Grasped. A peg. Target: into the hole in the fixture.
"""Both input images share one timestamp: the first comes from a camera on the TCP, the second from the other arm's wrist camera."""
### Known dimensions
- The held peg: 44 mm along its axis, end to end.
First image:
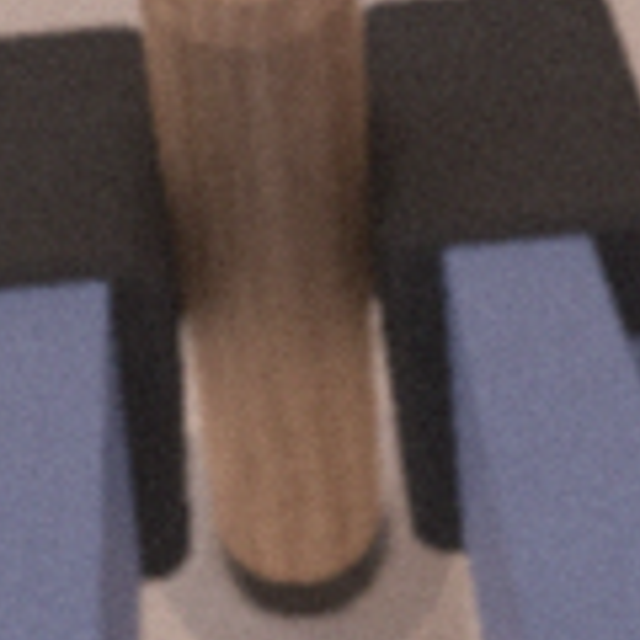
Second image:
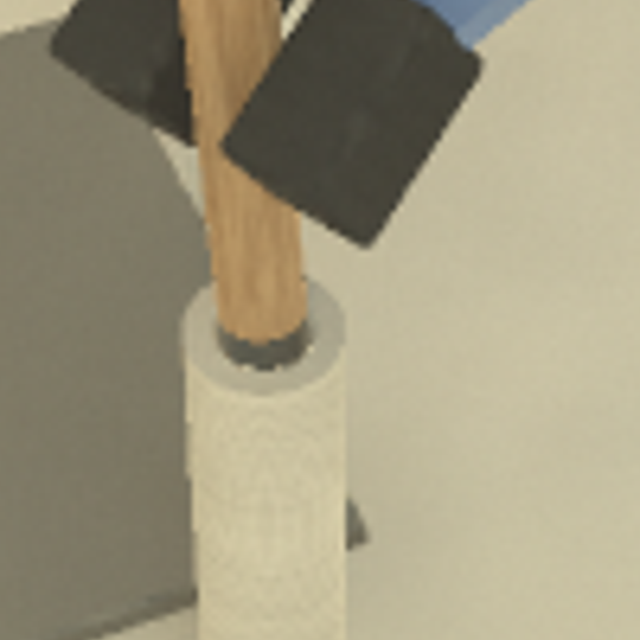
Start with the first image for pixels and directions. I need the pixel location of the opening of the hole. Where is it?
(303, 530)

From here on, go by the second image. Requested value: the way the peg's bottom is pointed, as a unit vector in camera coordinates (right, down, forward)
[0.00, 0.67, 0.75]

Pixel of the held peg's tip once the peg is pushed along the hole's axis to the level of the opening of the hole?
(263, 331)

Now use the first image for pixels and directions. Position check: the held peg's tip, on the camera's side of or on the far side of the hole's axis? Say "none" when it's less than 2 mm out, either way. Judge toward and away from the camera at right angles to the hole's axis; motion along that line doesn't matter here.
none

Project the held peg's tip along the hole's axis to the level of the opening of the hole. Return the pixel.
(302, 528)

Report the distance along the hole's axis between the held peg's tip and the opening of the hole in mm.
2.1 mm

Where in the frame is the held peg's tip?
(298, 508)

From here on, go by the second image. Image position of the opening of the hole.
(264, 330)

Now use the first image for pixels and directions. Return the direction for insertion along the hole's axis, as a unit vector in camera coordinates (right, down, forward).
[0.12, 0.65, 0.75]

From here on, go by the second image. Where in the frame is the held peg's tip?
(263, 315)

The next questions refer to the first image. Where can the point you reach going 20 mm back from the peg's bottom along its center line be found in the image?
(277, 291)

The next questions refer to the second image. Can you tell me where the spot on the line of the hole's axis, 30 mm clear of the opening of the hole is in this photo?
(257, 83)

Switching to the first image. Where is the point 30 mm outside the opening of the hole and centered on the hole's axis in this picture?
(223, 200)

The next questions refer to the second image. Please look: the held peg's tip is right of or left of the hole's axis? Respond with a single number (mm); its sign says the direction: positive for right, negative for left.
-0.1

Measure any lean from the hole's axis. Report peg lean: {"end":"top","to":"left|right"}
{"end":"top","to":"left"}

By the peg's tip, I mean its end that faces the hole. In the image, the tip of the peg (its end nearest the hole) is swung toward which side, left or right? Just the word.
right
